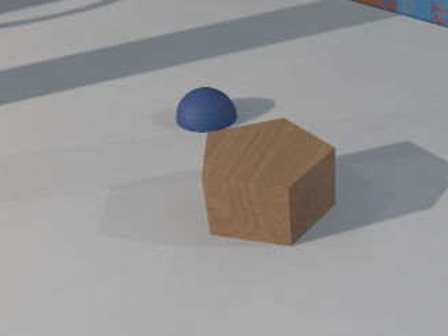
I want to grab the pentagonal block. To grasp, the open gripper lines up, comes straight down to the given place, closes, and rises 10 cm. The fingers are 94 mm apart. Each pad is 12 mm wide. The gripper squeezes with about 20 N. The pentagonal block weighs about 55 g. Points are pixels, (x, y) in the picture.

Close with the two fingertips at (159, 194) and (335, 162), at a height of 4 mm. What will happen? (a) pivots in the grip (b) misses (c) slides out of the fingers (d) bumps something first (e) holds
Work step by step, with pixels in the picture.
Way in: clear.
The fingers overlap it by 29 mm from their tips.
Width at the pads: 46 mm
Once gripped, the pads press on it about 20° from head-on.
Weight: about 55 g
Center of mass: (266, 180), 25 mm horizontally from the middle of where it's gripped
The pads can hold that.
Answer: e
